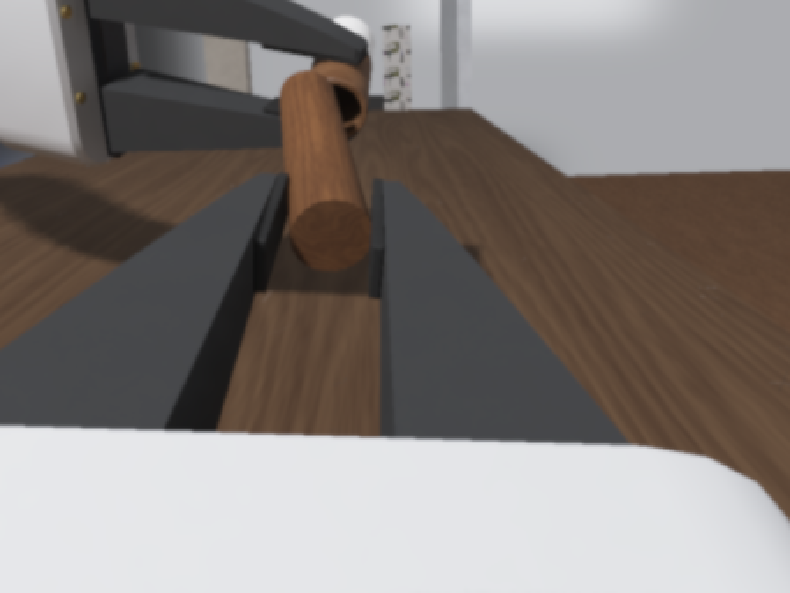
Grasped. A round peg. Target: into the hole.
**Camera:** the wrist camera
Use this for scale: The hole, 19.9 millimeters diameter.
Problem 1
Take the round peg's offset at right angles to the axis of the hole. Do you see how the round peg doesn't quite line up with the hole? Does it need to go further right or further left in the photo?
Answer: It needs to go further right.

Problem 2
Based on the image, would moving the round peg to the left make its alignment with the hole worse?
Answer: Yes

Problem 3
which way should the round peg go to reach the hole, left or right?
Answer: right

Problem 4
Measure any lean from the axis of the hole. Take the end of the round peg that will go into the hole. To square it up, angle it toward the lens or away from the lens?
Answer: Toward the lens

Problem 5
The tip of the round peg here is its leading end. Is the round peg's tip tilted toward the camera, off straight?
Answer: No.

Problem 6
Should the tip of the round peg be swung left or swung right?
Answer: It should be swung right.

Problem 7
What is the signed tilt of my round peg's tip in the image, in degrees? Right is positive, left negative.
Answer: -9°

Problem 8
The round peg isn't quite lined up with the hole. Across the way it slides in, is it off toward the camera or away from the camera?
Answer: toward

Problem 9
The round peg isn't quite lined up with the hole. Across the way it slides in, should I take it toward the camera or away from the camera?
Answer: away
